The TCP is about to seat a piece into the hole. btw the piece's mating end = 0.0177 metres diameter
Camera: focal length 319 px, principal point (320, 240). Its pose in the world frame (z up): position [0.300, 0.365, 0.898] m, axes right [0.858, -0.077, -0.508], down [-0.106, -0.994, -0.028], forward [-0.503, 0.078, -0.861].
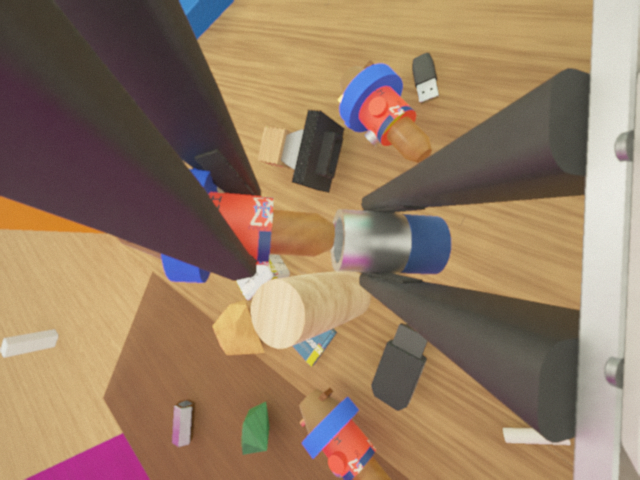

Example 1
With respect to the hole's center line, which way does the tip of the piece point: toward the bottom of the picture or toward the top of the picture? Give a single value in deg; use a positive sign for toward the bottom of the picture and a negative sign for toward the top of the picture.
1
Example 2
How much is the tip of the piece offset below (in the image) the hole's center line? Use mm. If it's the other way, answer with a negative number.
-1
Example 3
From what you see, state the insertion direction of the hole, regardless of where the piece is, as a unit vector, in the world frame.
[0.75, -0.11, -0.65]
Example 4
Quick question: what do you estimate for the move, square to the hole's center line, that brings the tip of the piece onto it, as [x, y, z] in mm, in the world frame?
[1.3, -1.7, 1.7]
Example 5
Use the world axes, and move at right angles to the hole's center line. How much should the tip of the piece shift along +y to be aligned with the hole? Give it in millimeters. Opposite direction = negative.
-2
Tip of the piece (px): (332, 236)
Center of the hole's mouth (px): (337, 240)
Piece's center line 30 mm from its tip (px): (256, 230)
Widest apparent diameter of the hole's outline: 46 px
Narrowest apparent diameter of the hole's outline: 11 px
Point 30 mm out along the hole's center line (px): (261, 236)
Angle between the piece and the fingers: 60°
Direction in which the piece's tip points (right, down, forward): [0.98, 0.07, 0.17]
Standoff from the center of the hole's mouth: 2 mm
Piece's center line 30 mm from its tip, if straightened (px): (256, 232)
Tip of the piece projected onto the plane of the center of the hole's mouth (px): (336, 236)
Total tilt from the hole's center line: 1°
